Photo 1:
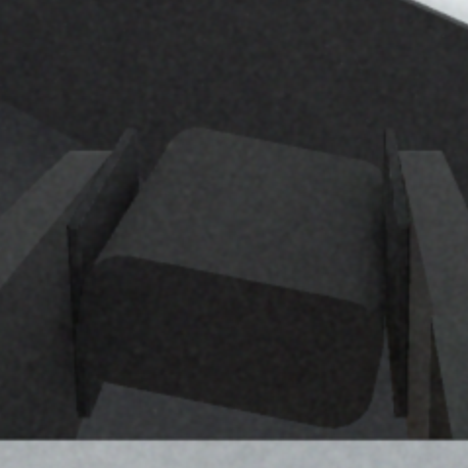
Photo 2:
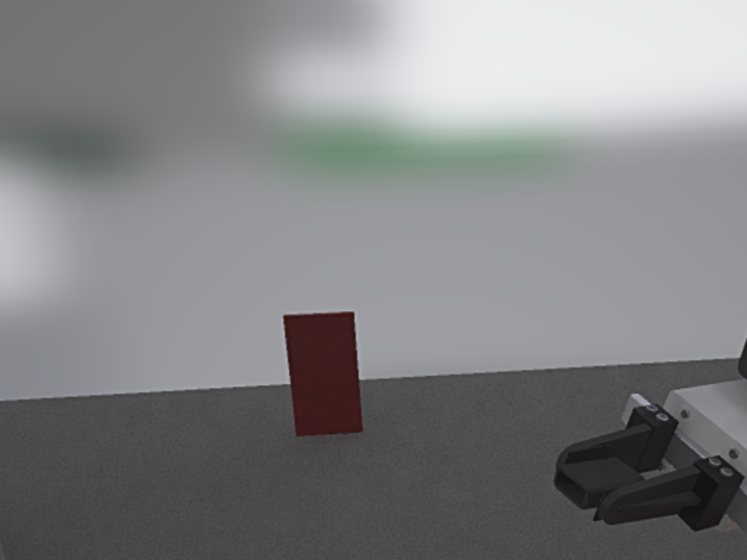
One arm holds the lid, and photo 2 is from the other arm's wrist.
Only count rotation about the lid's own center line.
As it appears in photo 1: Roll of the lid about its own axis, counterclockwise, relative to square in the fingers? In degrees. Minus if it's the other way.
-10.7
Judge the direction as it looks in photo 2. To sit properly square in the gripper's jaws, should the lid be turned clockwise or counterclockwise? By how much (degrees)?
10.7° clockwise
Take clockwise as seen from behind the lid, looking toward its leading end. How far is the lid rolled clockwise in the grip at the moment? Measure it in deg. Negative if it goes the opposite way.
10.7
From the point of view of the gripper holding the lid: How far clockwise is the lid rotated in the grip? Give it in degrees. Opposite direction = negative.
10.7
